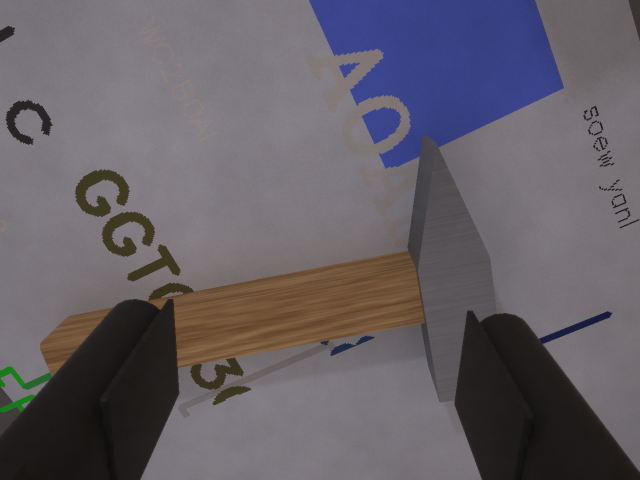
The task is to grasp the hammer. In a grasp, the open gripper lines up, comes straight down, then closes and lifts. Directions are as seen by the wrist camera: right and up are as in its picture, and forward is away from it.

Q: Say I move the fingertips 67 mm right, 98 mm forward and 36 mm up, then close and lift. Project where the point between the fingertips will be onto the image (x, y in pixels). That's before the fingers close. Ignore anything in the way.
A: (490, 206)

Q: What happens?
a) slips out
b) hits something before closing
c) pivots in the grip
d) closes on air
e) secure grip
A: d
